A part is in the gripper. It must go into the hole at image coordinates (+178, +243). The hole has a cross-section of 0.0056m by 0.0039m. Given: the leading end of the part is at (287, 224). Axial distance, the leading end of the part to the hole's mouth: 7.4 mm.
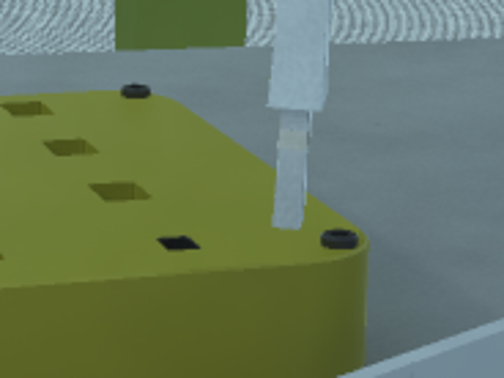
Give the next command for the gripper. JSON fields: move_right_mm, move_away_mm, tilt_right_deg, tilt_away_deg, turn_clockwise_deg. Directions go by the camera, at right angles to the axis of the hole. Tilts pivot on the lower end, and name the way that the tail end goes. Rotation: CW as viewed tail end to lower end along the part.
{"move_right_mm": -12.8, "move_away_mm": 17.0, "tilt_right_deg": -3, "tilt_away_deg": -3, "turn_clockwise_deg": -25}
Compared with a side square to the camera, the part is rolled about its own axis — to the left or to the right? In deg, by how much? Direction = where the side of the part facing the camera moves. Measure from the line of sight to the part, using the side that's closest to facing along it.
Hard to tell from this view: somewhere between 21 degrees left and 9 degrees right. I'd look again from closer, or from another side.
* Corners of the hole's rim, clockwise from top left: (156, 238), (186, 236), (200, 248), (169, 250)
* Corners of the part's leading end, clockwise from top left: (275, 218), (303, 220), (300, 230), (272, 227)
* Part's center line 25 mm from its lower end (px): (305, 4)
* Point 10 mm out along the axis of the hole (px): (179, 163)
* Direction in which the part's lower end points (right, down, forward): [-0.06, 0.97, 0.24]
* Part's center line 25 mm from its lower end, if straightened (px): (293, 5)
